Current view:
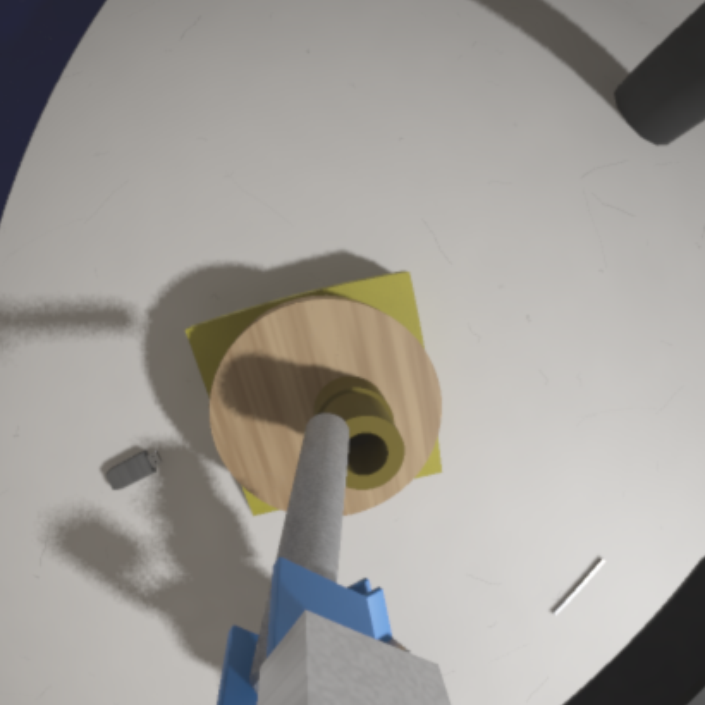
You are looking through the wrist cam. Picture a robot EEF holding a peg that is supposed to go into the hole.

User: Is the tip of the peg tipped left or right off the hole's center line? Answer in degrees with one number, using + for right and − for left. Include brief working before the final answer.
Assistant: Tip at (327, 430)
50 mm back along its center line: (311, 534)
If it were straight, that would be at (341, 508)
The difference has a component of 36.7 px left
At about 4.09 px/mm, that's 36.7 / 4.09 = 9.0 mm
Its tail end leans asin(9.0 / 50) = 10° that way, so its tip points right
=> 10
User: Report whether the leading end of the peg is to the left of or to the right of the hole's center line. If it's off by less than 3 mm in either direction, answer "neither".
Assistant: Left
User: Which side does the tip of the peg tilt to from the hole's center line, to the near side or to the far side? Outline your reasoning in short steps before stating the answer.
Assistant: Tip at (327, 430)
50 mm back along its center line: (311, 534)
If it were straight, that would be at (341, 508)
The difference has a component of 20.6 px to the far side
At about 3.44 px/mm, that's 20.6 / 3.44 = 6.0 mm
Its tail end leans asin(6.0 / 50) = 7° that way, so its tip points to the near side
=> Near side
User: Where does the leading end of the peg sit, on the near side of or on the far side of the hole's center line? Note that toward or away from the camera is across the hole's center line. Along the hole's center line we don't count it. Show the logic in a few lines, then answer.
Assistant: Tip at (327, 430), hole at (364, 454)
Gap along the axis ≈ 8.1 mm
Pushed straight in, it lands at (325, 422)
Its miss has a component of 41.0 px to the near side
Scale that way ≈ 2.53 px/mm
Offset = 41.0 / 2.53 = 16.2 mm
=> Near side
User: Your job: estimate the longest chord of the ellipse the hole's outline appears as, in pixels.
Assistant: 47 px
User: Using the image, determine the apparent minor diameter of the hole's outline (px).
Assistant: 43 px
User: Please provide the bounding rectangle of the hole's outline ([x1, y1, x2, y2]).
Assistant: [341, 432, 388, 475]
